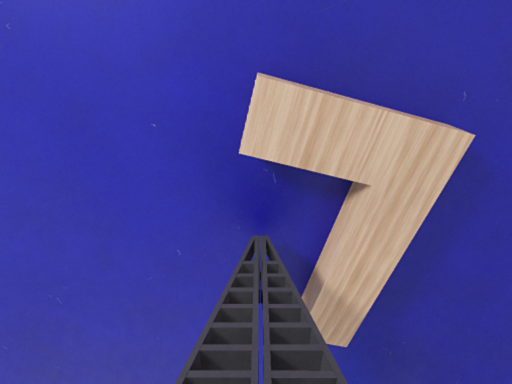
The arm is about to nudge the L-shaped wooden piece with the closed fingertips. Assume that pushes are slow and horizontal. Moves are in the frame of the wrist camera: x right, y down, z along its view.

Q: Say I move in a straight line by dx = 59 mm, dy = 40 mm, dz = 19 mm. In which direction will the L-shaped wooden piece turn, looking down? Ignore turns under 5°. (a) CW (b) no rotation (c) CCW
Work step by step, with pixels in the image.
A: The push goes from (260, 242) to (362, 305).
In the image, it goes mostly right.
The center of mass is at (350, 214).
The push's line passes below the center of mass.
Pushing right, below the center of mass, turns it counterclockwise.
Answer: c

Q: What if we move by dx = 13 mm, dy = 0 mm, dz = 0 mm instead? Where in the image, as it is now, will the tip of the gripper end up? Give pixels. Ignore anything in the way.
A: (286, 242)

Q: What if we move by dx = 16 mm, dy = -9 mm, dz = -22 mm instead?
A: (298, 229)
